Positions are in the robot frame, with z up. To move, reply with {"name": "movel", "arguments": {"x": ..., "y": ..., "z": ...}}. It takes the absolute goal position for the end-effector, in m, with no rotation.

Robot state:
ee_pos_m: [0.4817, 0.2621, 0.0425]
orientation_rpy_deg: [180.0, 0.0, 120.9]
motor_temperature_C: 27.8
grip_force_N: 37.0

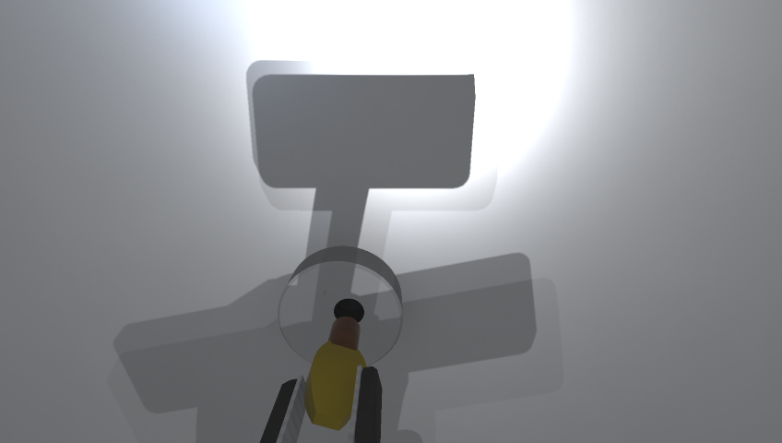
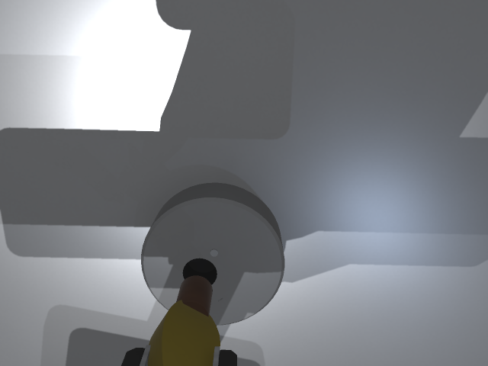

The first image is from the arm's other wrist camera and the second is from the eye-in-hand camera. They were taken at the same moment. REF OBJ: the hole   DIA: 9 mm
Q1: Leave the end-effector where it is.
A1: {"name": "movel", "arguments": {"x": 0.4817, "y": 0.2621, "z": 0.0425}}
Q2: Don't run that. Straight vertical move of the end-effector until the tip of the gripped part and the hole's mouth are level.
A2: {"name": "movel", "arguments": {"x": 0.4817, "y": 0.2621, "z": 0.0346}}
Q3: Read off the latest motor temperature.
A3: 27.8 C
